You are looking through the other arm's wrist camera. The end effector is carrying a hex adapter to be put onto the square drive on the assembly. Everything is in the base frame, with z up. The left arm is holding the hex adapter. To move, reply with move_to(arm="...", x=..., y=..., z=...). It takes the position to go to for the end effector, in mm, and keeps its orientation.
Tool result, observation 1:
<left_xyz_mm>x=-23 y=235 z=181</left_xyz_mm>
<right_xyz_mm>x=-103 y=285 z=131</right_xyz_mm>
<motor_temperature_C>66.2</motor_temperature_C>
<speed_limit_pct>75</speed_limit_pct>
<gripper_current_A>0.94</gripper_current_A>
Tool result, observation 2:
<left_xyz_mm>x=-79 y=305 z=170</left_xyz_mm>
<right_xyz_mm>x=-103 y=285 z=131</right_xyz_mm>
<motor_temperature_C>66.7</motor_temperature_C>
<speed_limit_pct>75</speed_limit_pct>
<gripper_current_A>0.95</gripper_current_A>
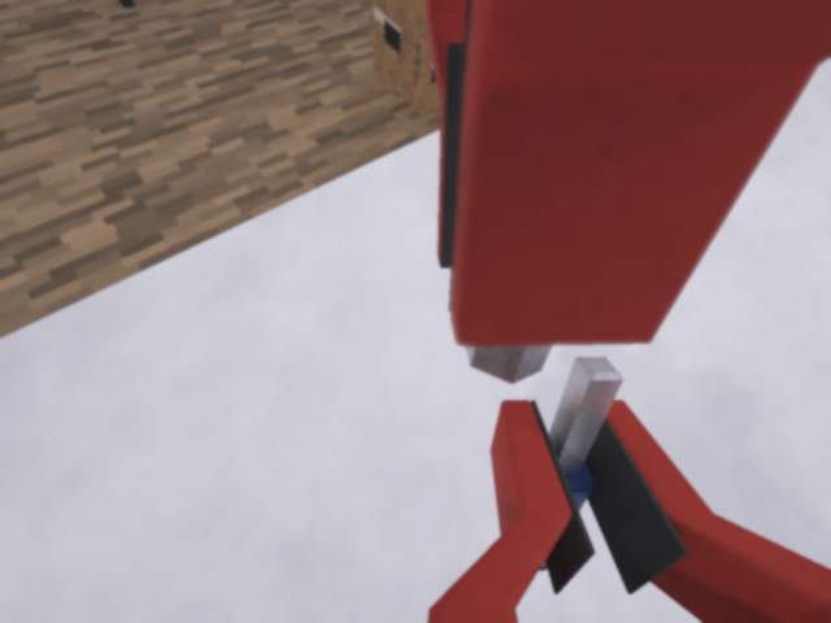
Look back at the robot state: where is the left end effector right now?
x=-79 y=305 z=170
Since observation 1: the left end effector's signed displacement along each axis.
x=-56 y=70 z=-11
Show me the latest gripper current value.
0.95 A
